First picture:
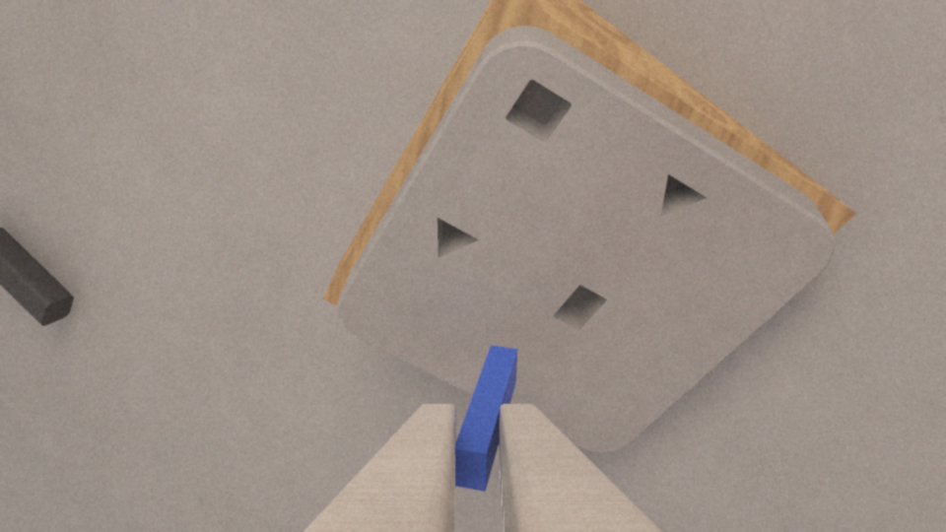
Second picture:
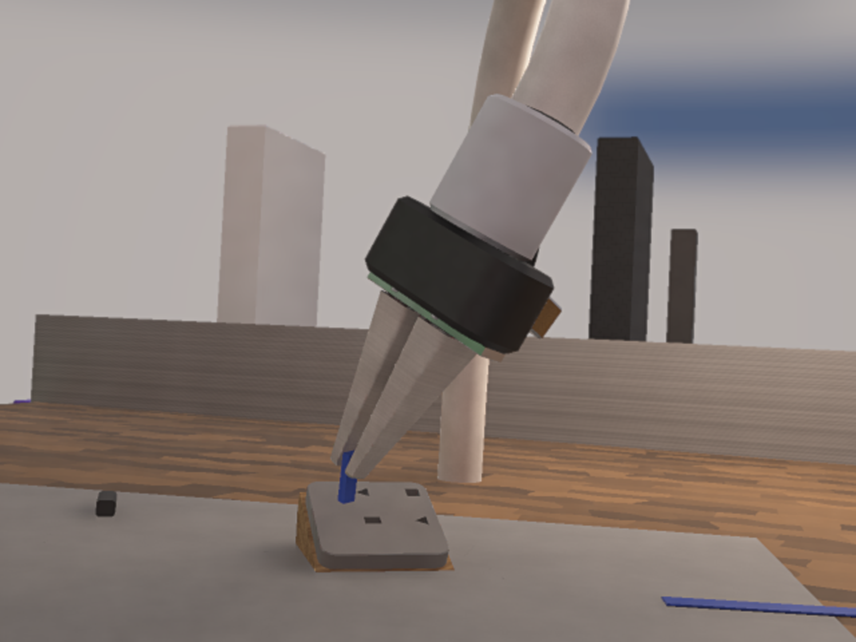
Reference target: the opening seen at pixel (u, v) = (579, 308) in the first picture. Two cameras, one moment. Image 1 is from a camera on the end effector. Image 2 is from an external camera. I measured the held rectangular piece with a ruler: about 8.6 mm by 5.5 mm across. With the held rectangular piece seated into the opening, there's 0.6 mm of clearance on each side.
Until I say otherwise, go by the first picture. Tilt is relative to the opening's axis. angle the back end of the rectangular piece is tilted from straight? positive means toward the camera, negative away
+6°

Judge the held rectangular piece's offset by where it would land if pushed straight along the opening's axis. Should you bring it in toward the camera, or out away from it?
In toward the camera

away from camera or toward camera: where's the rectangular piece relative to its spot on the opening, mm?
away from camera, 8.8 mm

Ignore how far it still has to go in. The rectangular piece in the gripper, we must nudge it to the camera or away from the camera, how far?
To the camera, 8.8 mm.

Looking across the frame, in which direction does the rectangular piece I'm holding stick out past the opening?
To the left.

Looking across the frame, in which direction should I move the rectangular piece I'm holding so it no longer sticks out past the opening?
To the right.

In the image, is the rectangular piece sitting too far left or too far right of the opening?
Left

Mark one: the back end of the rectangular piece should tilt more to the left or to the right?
right

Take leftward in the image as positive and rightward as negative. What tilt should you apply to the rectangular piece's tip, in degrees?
8°

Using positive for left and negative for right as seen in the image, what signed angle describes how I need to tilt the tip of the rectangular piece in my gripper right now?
8°

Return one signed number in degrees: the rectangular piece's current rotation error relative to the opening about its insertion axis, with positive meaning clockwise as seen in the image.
-31
